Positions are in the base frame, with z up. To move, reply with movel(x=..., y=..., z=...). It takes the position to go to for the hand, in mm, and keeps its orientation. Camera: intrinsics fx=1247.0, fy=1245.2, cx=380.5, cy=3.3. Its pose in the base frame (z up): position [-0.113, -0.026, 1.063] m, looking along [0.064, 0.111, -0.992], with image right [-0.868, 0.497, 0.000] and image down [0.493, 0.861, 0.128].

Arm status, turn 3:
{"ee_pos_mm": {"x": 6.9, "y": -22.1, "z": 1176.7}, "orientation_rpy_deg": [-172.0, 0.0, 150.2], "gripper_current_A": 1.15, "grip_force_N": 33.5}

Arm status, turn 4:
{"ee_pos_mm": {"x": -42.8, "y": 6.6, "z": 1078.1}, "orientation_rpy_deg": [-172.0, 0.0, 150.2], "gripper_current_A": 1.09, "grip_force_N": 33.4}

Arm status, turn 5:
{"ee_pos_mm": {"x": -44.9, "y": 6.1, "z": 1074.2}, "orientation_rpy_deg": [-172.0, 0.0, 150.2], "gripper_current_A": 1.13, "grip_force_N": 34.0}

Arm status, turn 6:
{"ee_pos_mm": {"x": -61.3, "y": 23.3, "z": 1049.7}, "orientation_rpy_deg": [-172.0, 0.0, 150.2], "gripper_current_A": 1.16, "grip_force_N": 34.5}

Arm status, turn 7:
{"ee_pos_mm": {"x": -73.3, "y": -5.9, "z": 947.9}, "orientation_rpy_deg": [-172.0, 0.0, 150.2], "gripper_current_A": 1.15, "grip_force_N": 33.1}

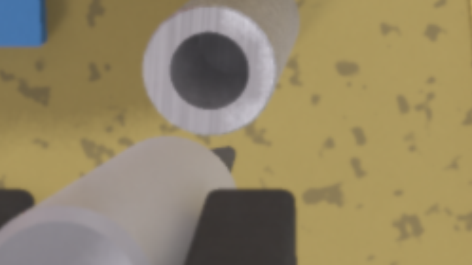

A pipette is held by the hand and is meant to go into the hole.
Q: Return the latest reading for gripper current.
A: 1.15 A

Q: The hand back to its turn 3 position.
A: movel(x=6.9, y=-22.1, z=1176.7)

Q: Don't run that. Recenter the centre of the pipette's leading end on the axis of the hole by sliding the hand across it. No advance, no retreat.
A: movel(x=-71.1, y=-14.3, z=947.9)

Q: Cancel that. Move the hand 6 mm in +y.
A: movel(x=-73.3, y=0.1, z=947.9)
